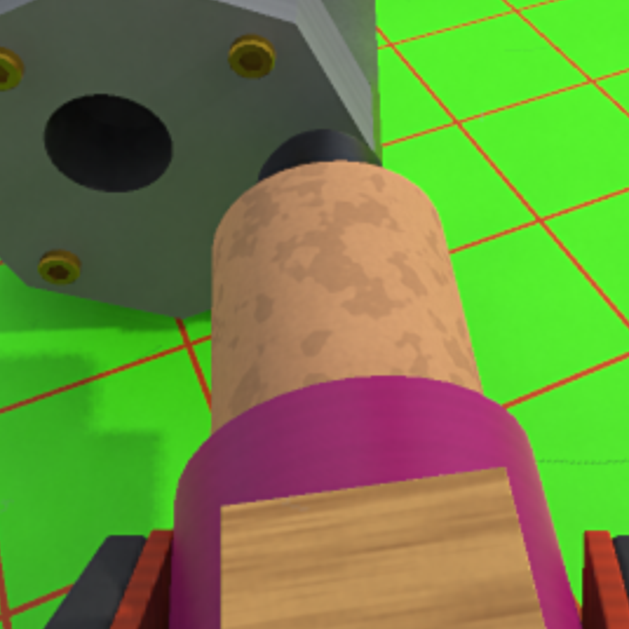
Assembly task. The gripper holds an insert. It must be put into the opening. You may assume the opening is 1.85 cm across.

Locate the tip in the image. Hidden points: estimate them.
(320, 171)
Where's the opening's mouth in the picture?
(108, 145)
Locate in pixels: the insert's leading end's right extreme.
(371, 175)
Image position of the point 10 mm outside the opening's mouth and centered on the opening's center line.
(96, 190)
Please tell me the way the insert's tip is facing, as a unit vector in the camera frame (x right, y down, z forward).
[-0.15, -0.59, 0.79]
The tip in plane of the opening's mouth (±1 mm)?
No
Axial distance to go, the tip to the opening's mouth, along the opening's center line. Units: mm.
7.4 mm
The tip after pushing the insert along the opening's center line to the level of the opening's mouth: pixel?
(320, 139)
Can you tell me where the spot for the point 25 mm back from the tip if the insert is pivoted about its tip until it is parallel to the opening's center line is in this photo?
(318, 301)
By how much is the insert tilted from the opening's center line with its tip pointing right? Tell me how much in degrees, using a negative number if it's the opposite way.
-5
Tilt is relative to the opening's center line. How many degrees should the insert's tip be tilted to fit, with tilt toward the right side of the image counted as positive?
5°
